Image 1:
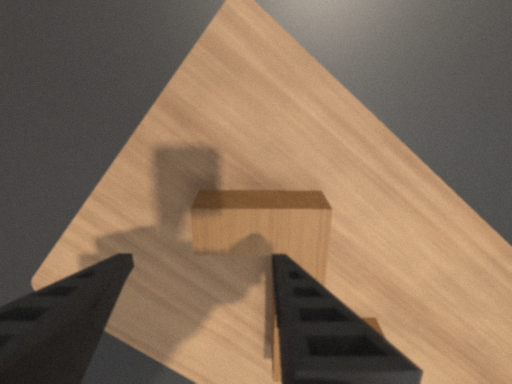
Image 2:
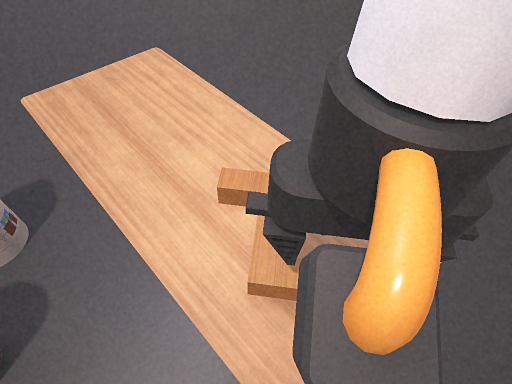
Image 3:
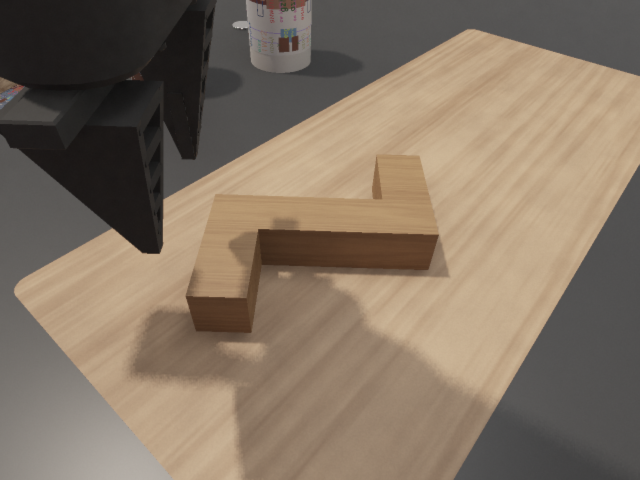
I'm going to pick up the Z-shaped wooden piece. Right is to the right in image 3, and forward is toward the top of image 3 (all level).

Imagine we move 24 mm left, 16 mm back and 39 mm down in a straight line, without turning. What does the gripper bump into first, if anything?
Nothing
